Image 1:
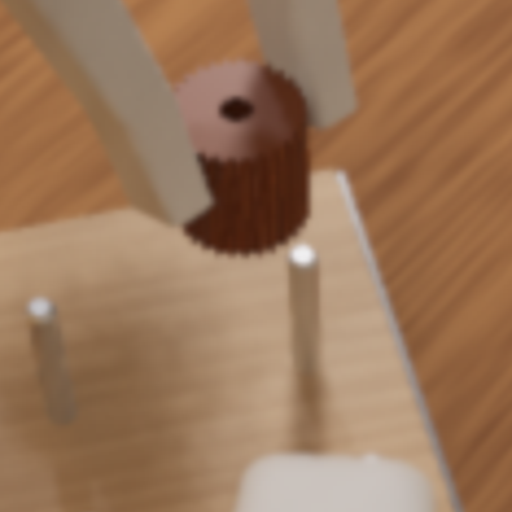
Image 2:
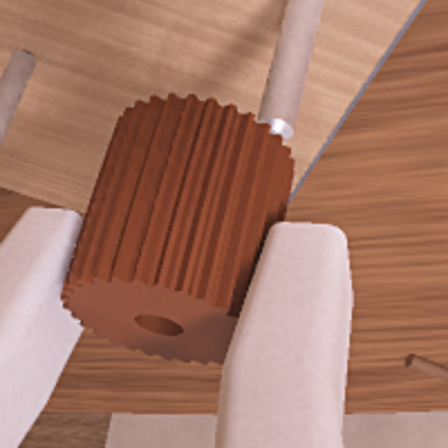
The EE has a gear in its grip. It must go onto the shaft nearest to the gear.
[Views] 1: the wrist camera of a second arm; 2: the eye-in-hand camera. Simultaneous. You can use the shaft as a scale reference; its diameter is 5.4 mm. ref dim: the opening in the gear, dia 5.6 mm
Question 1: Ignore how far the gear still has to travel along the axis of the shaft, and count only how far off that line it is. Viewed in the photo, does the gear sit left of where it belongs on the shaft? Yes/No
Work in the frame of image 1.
Yes
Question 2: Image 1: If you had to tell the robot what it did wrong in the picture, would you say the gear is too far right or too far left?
I'd say it's too far left.
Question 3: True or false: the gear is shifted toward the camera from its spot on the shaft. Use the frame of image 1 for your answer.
False
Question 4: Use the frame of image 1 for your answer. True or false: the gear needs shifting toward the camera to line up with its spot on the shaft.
True
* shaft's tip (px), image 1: [302, 254]
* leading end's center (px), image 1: [243, 207]
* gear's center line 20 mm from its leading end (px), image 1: [237, 123]
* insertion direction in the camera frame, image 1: [-0.02, 0.60, 0.80]
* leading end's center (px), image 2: [204, 152]
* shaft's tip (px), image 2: [272, 136]
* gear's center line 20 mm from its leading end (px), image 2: [165, 299]
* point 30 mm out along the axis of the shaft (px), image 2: [227, 342]
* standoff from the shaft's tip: 0.89 cm
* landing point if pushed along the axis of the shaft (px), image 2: [220, 95]
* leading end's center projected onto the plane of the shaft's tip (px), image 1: [246, 242]
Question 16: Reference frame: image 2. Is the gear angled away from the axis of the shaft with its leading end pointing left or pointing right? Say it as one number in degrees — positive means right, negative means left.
0
